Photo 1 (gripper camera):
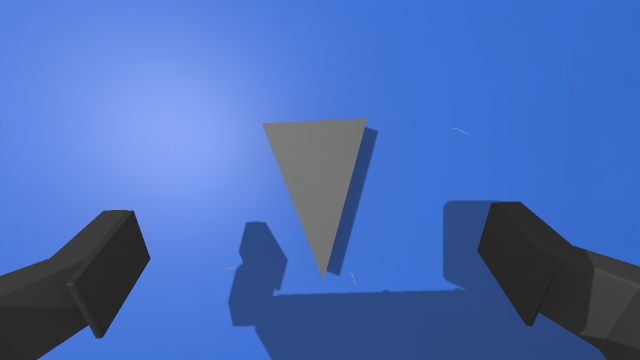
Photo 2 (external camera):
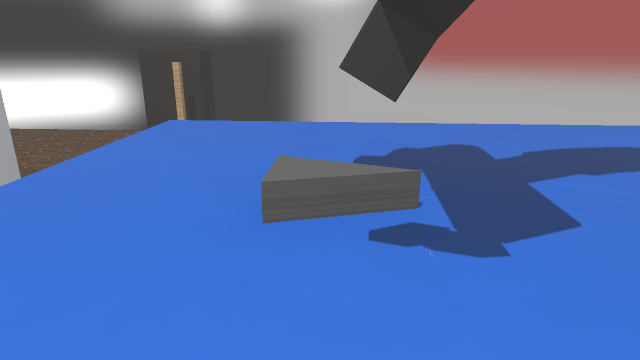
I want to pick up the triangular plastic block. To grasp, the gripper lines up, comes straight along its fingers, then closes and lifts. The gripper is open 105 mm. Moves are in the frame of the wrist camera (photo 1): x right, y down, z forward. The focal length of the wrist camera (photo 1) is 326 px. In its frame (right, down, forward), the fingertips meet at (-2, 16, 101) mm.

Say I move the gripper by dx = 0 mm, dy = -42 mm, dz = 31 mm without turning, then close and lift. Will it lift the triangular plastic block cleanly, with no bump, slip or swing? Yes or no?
No

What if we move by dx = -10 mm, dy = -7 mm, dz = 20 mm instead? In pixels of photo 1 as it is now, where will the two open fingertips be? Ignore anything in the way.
(144, 207) and (429, 201)

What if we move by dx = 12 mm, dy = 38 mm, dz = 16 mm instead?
(202, 335) and (494, 326)
